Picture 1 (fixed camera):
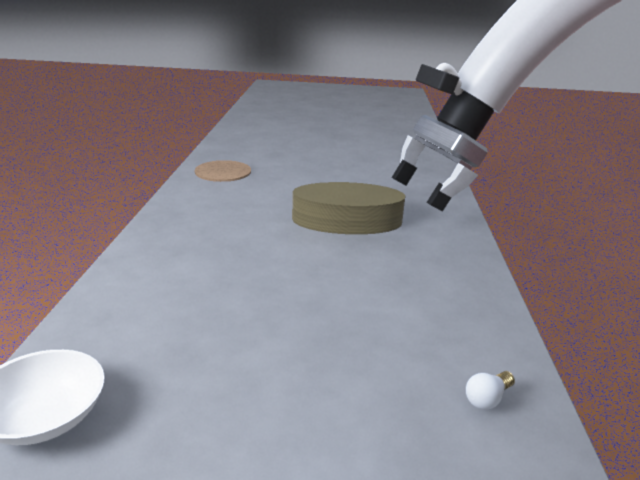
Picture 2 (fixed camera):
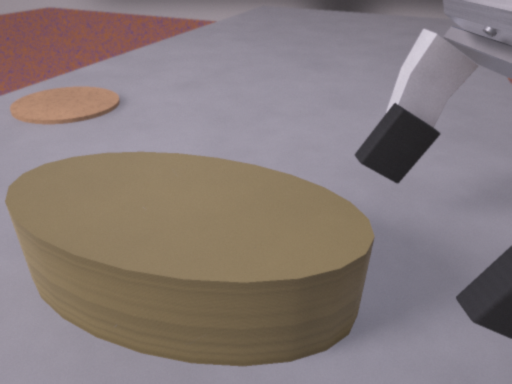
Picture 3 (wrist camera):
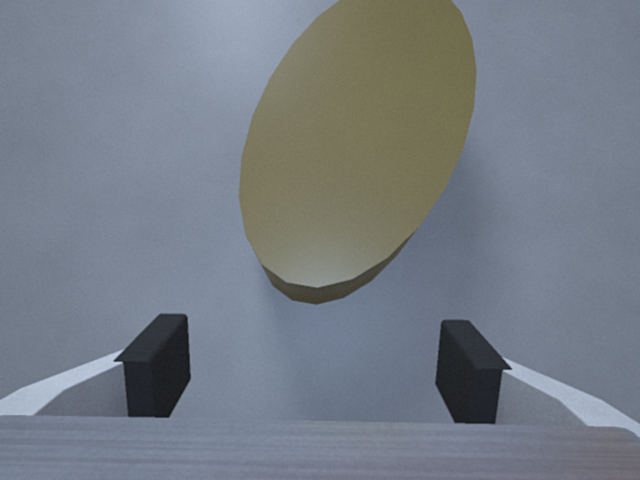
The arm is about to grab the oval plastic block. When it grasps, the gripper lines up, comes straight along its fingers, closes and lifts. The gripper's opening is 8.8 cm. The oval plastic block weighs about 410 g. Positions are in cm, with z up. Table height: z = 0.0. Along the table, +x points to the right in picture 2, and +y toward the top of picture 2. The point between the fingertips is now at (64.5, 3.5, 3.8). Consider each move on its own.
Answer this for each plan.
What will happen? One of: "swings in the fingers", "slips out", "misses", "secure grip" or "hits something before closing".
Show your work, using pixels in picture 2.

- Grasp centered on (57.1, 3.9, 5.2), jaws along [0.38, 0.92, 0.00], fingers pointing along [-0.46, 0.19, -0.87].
Open fingertips: (179, 253) and (276, 145)
Their height above the table: 5.2 cm
Way in: clear.
Between the pads: nothing. They close 0.5 cm short of it.
Answer: misses

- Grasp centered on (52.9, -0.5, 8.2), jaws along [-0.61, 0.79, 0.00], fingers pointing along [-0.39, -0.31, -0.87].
Open fingertips: (32, 122) and (144, 261)
Their height above the table: 8.2 cm
Way in: clear.
Between the pads: nothing. They close 3.9 cm short of it.
Answer: misses
